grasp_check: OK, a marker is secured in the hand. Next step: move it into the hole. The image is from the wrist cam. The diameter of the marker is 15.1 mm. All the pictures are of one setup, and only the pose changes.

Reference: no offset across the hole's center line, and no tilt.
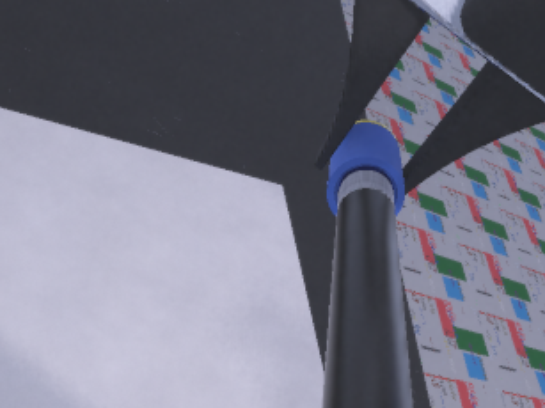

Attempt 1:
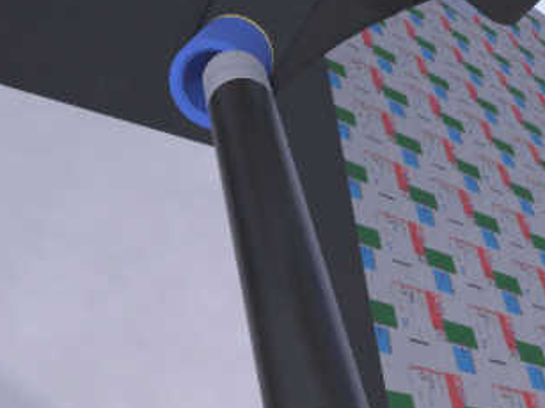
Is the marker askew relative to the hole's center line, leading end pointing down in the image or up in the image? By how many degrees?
Up, 15 deg

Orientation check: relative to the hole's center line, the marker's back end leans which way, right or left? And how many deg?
Right, 14 deg

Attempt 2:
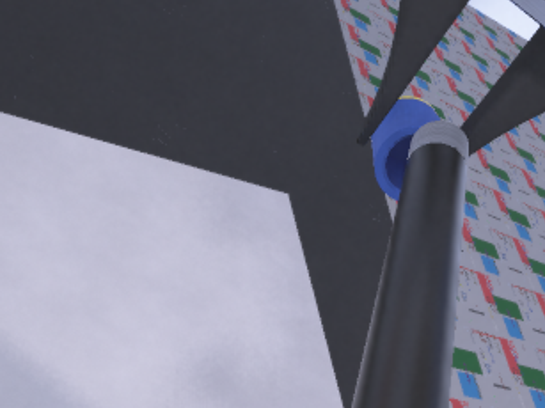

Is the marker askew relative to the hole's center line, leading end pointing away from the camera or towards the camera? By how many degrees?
Towards, 5 deg

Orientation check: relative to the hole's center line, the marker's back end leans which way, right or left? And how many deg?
Left, 12 deg

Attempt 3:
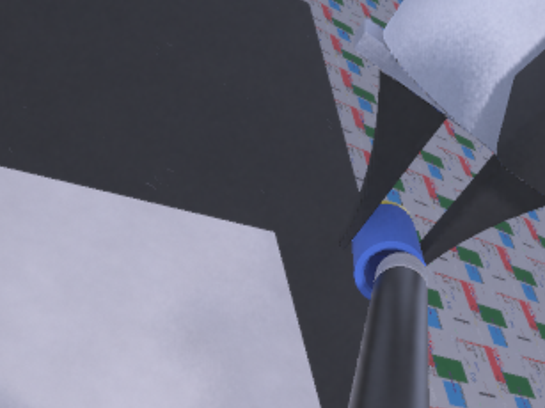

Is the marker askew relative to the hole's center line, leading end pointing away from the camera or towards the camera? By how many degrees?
Away, 10 deg

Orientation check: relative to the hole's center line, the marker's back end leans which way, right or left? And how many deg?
Left, 5 deg

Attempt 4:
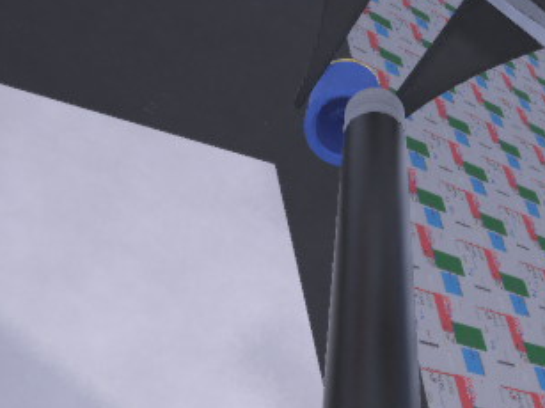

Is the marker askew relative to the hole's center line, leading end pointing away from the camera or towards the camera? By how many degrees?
Towards, 11 deg

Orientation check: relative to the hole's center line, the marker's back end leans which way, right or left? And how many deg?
Left, 1 deg

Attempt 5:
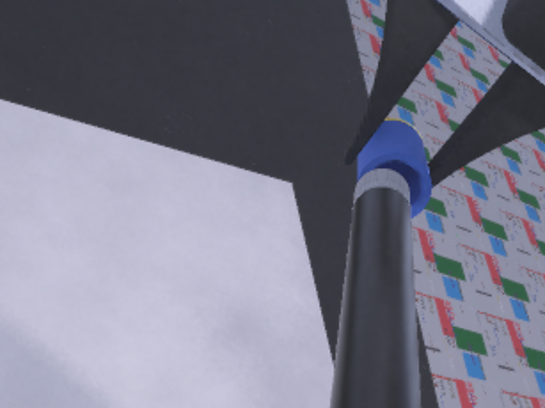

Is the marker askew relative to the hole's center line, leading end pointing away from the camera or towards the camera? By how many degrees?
0 deg

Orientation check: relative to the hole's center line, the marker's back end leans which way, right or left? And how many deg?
Left, 2 deg
